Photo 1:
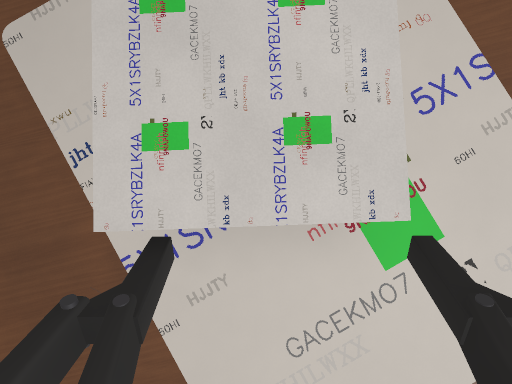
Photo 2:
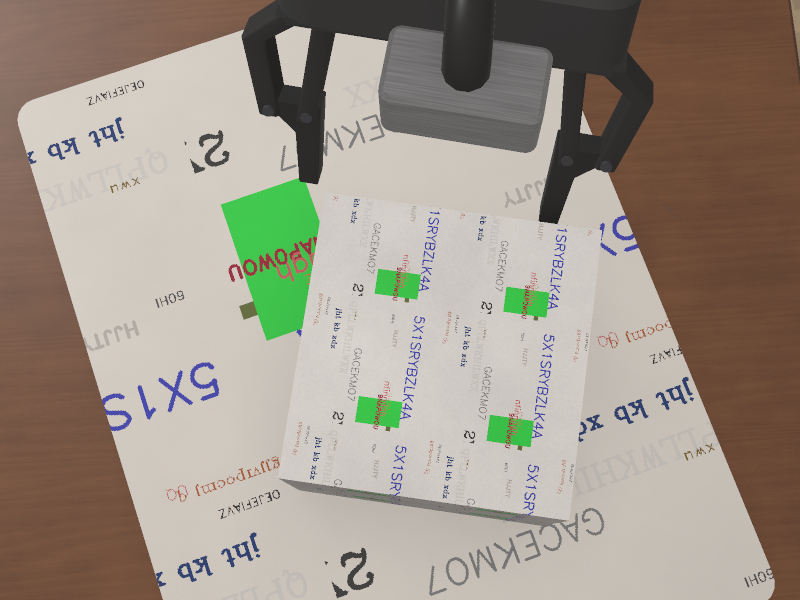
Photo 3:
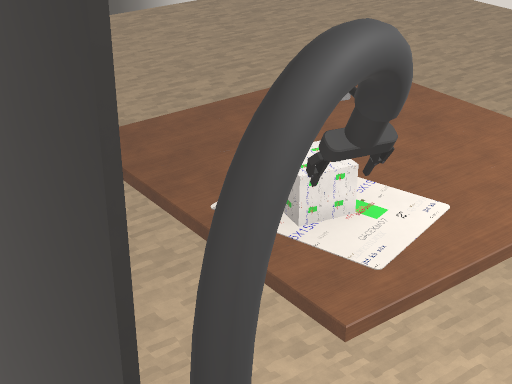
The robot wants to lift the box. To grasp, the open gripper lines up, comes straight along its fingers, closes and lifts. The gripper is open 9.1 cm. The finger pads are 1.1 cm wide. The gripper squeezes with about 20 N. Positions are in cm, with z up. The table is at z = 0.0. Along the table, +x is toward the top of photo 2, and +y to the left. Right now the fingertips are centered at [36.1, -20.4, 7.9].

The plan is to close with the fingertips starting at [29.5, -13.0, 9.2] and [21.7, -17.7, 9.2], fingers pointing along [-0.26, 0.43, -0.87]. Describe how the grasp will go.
It slips out as the fingers close.
